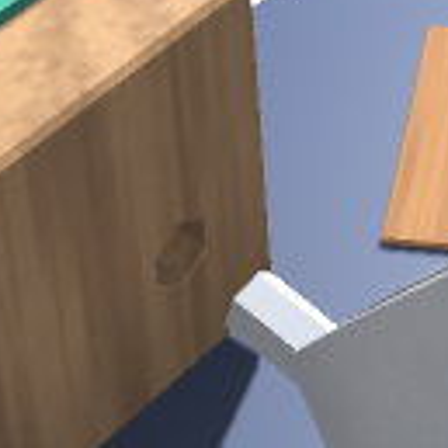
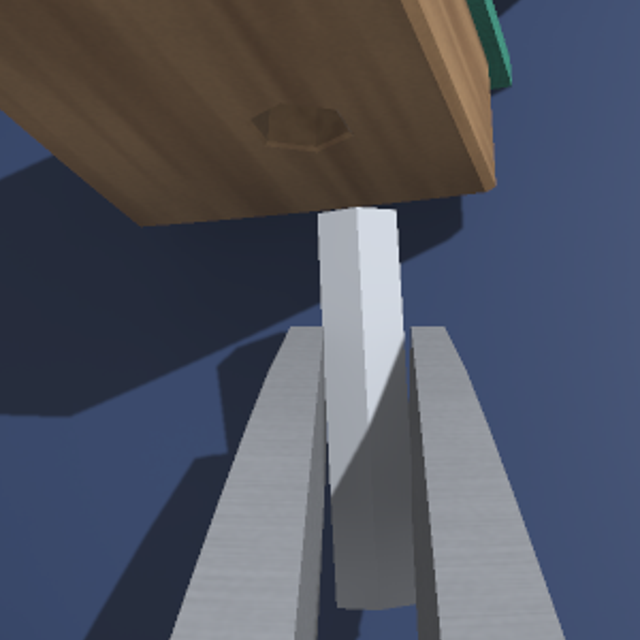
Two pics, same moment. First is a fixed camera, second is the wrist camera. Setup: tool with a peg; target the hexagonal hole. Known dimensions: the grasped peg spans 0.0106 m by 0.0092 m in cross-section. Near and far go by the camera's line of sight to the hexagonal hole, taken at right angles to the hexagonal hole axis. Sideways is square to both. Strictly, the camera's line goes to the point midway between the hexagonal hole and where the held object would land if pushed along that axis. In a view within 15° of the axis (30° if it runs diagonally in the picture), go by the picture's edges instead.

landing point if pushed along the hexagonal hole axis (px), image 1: [208, 272]

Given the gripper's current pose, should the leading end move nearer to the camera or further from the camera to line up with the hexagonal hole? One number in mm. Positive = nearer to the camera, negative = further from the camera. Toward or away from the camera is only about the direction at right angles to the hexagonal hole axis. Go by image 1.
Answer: 9.3

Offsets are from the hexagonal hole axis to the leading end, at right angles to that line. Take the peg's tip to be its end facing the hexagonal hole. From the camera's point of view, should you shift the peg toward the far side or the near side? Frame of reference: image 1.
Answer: The near side
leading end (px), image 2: [356, 216]
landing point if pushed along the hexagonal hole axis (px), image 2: [357, 153]

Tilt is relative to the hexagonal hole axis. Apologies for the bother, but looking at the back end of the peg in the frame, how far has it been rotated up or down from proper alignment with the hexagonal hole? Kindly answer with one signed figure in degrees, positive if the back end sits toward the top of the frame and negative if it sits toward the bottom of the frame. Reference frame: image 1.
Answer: -5.5°
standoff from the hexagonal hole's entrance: 8.4 mm
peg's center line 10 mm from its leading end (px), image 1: [297, 338]

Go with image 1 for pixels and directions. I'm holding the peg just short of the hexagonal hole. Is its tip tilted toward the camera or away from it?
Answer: Toward the camera.
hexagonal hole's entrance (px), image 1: [182, 253]
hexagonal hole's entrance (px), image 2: [299, 128]
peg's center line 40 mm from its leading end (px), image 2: [375, 554]
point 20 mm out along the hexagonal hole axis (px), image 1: [281, 317]

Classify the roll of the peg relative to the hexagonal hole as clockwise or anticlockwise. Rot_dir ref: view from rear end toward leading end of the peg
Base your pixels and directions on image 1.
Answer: clockwise

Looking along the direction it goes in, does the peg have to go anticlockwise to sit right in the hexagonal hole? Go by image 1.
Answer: Yes
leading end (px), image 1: [248, 298]

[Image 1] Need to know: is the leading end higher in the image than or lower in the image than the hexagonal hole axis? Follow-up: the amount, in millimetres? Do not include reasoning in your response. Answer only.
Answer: lower, 0.3 mm
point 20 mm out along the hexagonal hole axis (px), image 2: [293, 291]

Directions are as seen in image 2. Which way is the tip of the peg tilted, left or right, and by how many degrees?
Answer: Left, 3.7 degrees

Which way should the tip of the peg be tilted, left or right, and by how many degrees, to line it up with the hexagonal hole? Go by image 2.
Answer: Right, 3.7 degrees
